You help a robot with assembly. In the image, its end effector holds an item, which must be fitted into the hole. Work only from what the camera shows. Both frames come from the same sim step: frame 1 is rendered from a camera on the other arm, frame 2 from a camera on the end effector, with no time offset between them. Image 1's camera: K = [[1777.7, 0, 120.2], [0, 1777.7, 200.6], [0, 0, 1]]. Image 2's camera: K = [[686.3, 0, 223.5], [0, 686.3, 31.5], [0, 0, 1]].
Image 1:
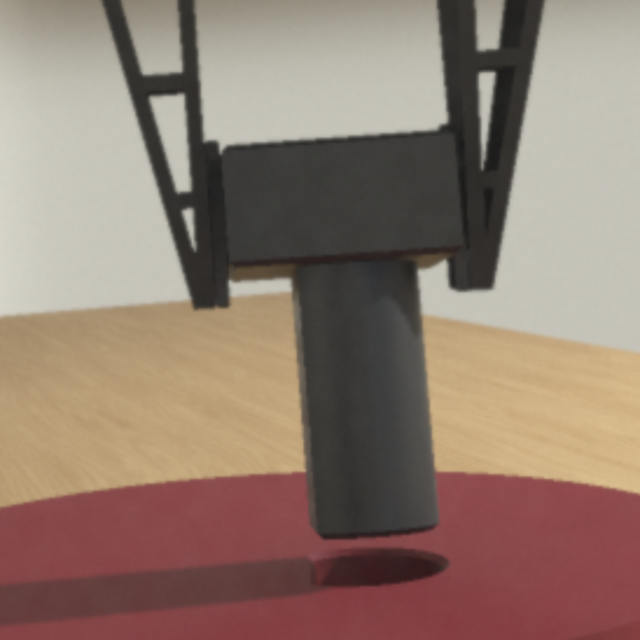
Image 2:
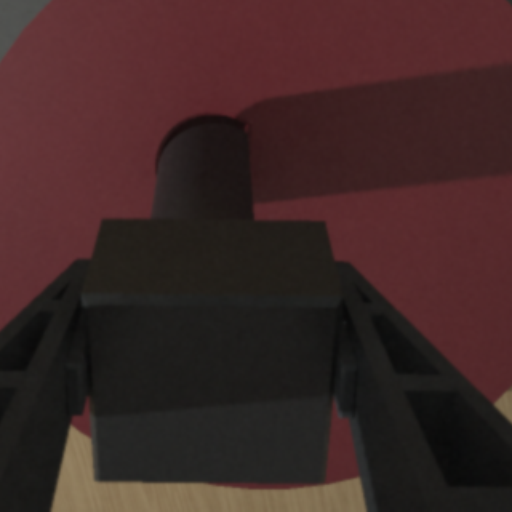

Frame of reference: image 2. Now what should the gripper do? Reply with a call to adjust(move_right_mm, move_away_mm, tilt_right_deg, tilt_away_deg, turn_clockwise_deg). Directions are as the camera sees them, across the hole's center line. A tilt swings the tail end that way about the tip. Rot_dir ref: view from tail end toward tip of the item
adjust(-0.2, 1.5, 0, -7, 3)
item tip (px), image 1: x=359, y=532
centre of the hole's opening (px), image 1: x=362, y=566
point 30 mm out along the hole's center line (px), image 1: x=349, y=384
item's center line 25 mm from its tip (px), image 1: x=347, y=379
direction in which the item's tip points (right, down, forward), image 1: [0.07, 0.99, -0.11]
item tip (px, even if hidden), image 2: x=214, y=171
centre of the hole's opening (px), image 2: x=213, y=167
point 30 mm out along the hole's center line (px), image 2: x=212, y=229
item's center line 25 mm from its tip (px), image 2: x=213, y=238
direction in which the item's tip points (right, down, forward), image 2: [-0.01, -0.34, 0.94]
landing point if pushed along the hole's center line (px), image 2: x=214, y=161
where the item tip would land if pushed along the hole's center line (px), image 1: x=361, y=568
